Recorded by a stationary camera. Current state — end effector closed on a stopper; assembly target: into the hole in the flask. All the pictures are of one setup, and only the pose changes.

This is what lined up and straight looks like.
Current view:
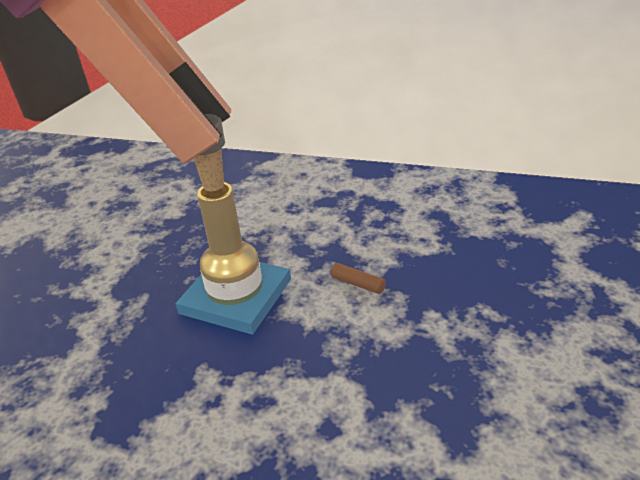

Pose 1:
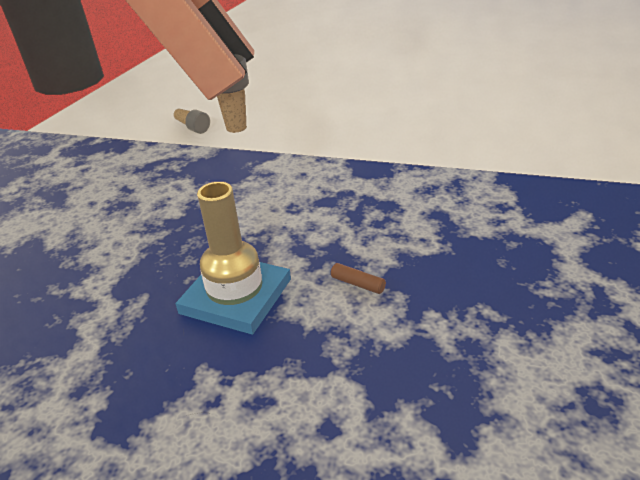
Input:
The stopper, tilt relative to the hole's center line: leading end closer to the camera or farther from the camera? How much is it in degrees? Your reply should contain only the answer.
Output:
0.0°

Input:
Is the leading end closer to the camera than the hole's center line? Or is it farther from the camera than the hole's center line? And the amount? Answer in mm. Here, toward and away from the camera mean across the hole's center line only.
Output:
17 mm farther

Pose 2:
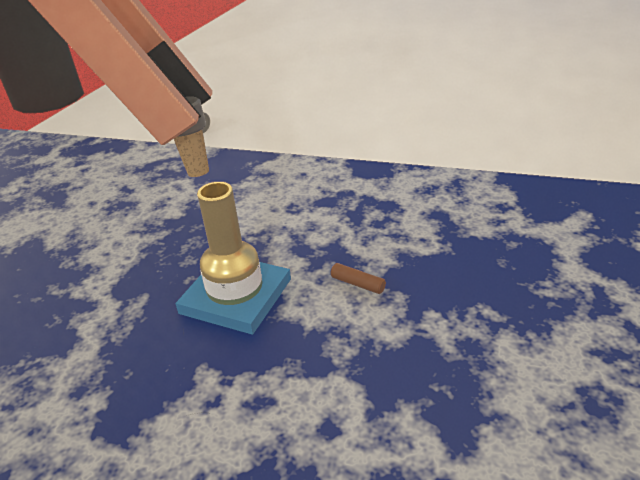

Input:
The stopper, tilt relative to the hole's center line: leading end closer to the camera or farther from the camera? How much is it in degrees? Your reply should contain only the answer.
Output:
6.8° closer

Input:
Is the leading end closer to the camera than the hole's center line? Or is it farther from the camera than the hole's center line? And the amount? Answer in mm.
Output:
3 mm closer

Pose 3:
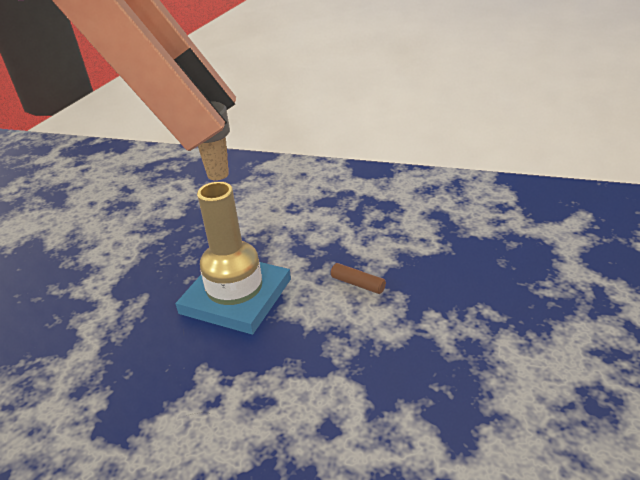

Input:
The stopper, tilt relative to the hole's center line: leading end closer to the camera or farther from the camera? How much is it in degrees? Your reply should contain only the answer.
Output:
0.0°

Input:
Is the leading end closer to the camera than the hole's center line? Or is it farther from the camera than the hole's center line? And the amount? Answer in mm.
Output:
1 mm closer

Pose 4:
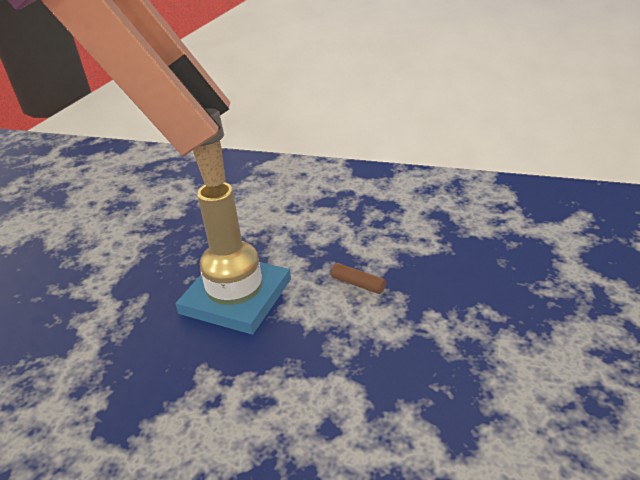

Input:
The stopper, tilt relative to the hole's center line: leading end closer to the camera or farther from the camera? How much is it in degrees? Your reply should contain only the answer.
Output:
9.1° closer

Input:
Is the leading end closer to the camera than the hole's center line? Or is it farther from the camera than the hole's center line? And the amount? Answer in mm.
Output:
1 mm closer

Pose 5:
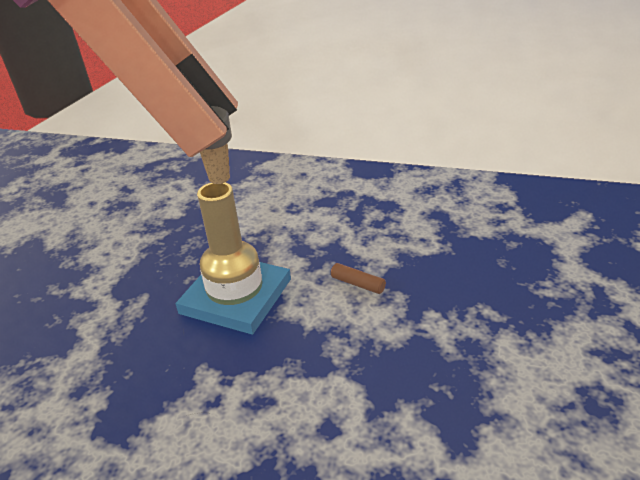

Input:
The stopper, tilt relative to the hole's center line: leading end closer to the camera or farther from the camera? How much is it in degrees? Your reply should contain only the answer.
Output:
4.8° farther

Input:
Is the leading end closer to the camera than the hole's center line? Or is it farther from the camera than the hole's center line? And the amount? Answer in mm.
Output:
1 mm closer

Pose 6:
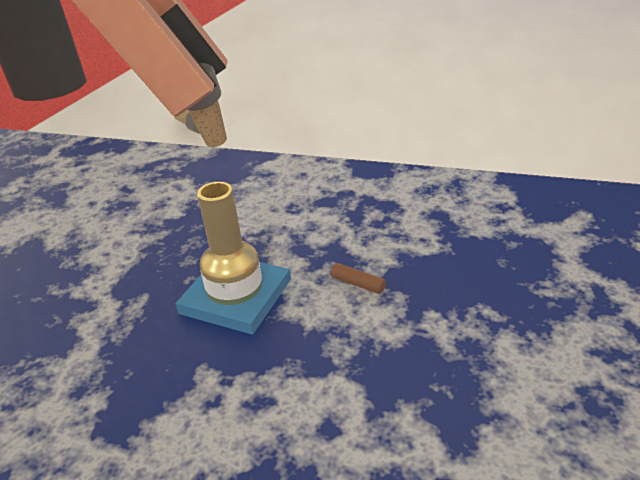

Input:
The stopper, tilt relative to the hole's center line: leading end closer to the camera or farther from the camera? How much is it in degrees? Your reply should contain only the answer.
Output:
7.0° farther

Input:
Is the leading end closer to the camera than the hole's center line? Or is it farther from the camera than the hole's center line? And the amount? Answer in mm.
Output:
7 mm closer

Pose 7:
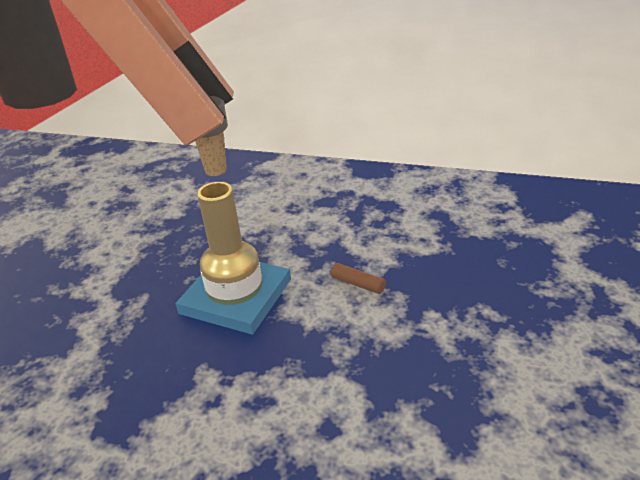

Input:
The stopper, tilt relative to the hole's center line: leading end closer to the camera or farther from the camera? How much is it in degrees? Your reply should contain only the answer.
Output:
0.0°

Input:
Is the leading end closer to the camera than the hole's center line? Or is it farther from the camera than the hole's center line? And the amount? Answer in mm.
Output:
2 mm closer
